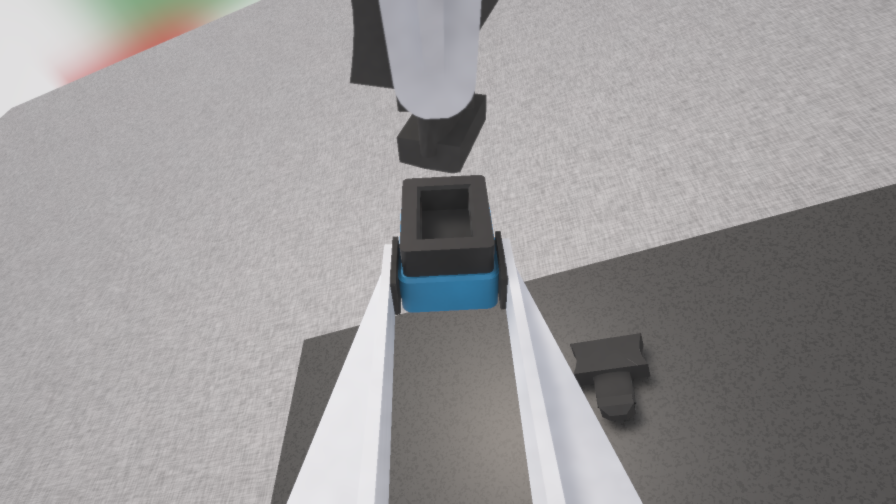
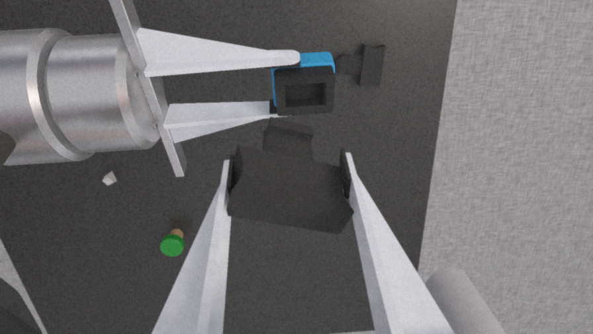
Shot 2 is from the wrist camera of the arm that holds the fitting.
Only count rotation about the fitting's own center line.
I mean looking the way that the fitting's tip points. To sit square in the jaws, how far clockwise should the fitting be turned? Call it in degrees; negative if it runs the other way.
-20
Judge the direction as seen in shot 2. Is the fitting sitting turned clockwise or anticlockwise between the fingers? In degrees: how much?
clockwise, 20°
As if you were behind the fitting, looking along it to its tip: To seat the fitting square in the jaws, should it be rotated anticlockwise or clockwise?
anticlockwise
